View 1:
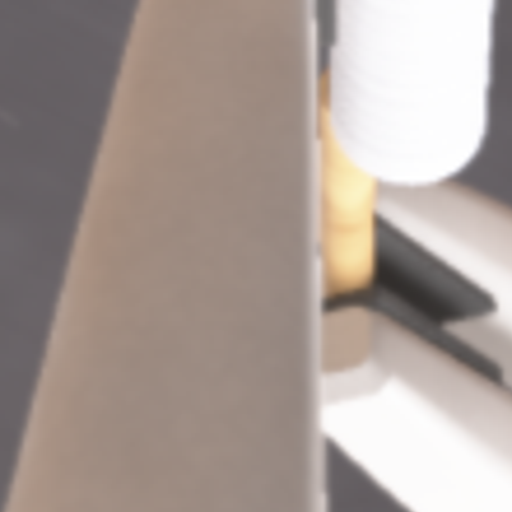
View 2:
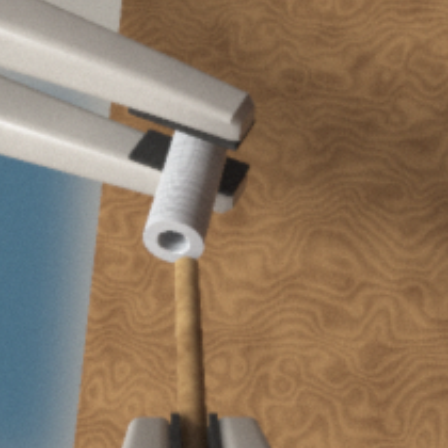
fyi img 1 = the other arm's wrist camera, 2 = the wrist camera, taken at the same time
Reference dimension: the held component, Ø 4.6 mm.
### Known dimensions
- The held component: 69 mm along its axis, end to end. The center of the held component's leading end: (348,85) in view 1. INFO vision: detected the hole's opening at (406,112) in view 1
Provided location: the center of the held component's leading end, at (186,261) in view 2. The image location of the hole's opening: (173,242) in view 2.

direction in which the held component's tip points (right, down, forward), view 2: [-0.02, -0.68, 0.74]

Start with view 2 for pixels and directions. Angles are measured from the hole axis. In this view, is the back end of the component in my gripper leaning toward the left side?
No

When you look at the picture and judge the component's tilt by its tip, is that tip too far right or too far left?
The tip is too far left.
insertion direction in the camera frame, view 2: [0.21, -0.67, 0.72]

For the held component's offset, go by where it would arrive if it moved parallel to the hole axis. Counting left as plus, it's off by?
-3.4 mm

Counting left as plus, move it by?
3.4 mm
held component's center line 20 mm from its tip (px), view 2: (190,351)
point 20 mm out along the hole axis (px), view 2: (148,329)
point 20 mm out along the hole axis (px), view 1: (400,276)
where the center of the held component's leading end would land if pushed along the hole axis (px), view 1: (348,81)
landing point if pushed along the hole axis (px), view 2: (186,260)
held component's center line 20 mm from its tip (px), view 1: (346,192)

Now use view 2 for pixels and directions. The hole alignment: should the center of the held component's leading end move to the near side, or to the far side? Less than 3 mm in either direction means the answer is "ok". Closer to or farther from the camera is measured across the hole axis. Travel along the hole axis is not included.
near side

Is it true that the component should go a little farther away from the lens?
No

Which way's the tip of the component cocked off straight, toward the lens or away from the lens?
Away

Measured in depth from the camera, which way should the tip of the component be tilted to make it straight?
Toward the camera
